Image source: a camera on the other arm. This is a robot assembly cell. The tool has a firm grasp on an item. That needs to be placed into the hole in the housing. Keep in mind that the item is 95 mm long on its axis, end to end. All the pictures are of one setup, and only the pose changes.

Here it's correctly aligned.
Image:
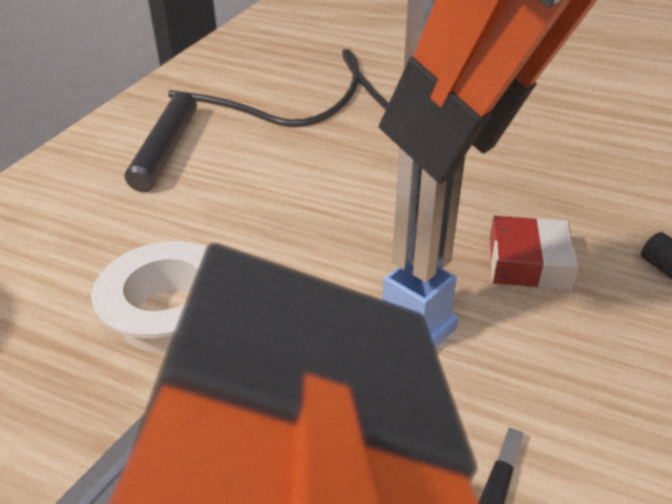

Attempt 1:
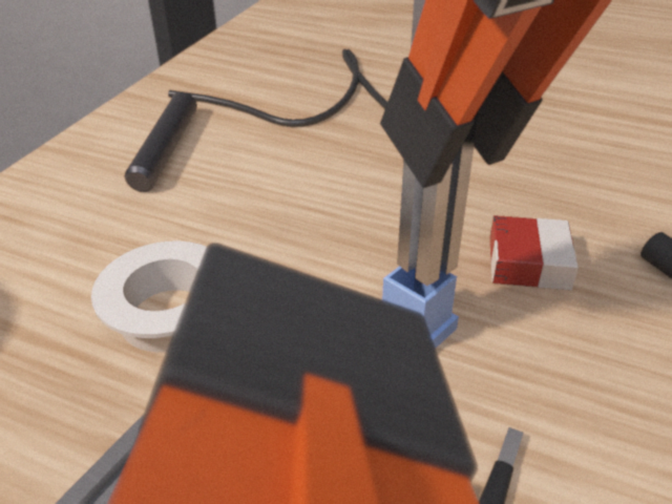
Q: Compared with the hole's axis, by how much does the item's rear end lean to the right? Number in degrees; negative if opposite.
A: 0

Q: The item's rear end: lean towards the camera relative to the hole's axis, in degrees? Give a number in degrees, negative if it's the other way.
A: 0

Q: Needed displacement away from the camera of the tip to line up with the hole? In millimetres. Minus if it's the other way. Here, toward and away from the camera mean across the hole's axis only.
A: 1.3
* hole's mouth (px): [420, 276]
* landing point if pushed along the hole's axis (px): [425, 279]

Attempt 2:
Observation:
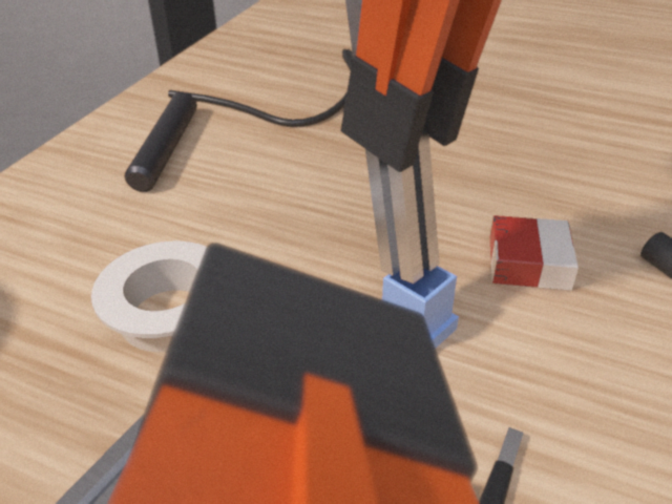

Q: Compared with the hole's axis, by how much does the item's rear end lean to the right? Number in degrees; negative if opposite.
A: -9

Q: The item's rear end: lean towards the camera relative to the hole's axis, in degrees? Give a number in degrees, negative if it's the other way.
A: -8

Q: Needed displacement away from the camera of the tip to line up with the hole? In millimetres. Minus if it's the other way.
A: -2.2
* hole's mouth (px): [420, 276]
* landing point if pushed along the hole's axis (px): [410, 271]

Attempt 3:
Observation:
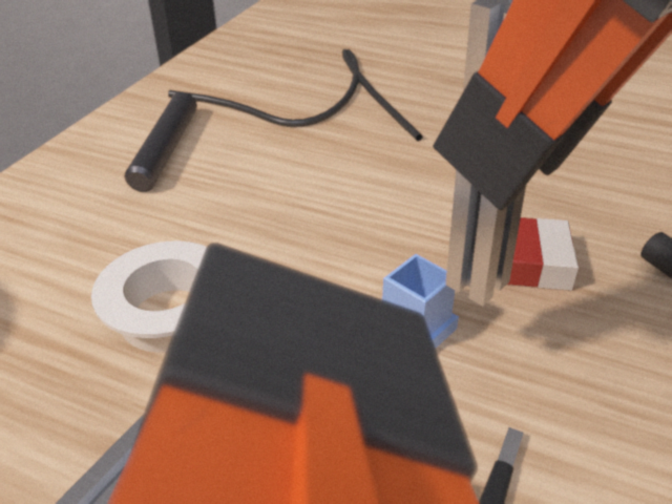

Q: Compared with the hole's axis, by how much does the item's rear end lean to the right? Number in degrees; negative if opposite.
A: -2

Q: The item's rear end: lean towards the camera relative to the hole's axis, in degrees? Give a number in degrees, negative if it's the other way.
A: 2

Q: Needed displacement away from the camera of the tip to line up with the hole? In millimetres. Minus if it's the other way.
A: 11.3
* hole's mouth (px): [420, 276]
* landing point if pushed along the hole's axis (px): [473, 305]

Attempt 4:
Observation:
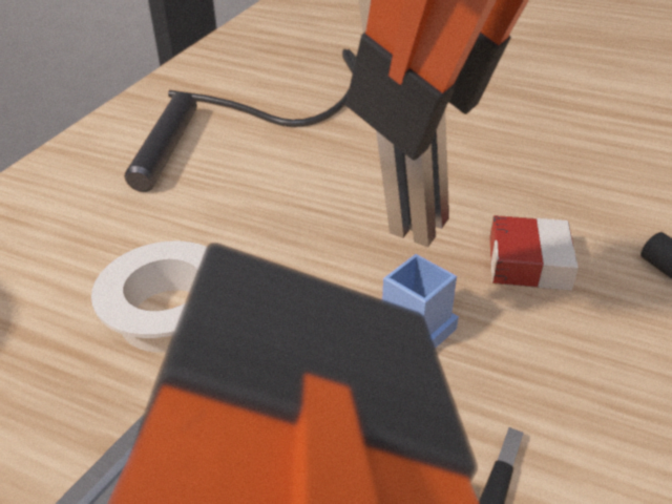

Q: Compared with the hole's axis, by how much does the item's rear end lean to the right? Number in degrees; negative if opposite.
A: -7

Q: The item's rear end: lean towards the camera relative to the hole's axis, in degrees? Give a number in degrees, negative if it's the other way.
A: 9

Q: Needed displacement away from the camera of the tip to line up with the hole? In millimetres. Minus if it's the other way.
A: -1.5
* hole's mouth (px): [420, 276]
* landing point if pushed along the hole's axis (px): [415, 273]

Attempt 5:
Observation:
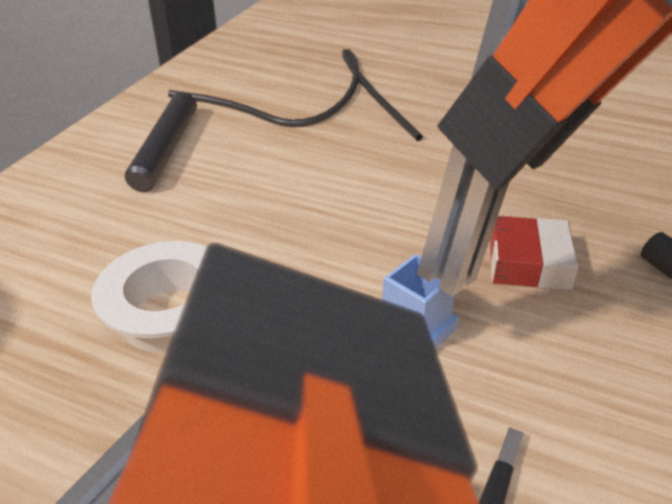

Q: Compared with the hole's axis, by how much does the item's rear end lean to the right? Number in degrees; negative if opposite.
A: 8

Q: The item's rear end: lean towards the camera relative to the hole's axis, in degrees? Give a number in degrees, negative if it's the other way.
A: -6

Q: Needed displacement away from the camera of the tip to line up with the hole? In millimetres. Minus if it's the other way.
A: 6.5
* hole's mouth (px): [420, 276]
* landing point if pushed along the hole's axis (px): [444, 291]

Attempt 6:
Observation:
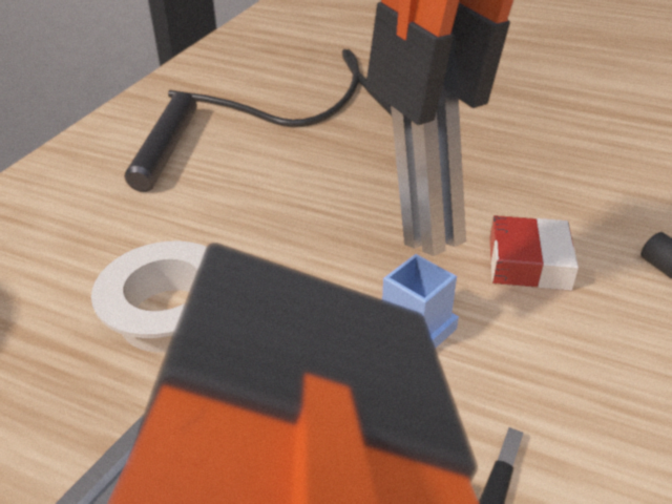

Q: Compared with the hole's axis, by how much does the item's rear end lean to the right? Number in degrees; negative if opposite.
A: -10

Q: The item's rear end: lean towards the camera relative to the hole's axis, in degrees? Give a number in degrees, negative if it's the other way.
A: -15

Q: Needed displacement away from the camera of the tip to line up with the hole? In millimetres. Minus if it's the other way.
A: 1.1
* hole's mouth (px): [420, 276]
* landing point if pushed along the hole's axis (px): [431, 279]

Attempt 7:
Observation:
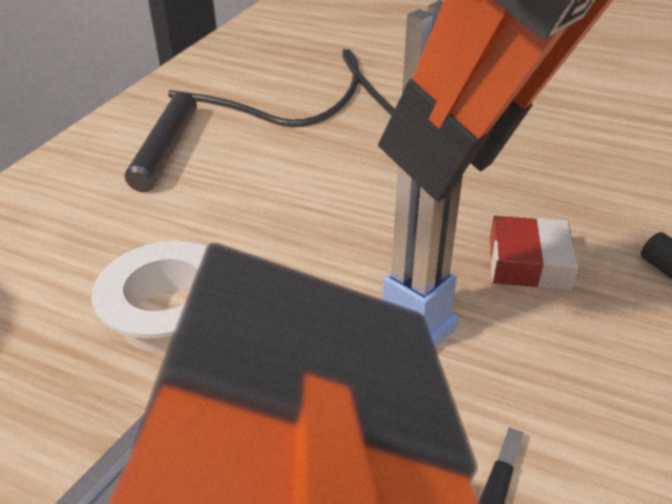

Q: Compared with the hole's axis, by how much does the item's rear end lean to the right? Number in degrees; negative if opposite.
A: 0

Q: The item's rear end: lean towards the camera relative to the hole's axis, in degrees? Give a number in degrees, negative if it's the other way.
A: 0

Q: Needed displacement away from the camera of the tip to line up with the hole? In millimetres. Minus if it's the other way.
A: -0.1
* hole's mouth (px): [420, 276]
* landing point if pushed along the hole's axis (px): [420, 276]
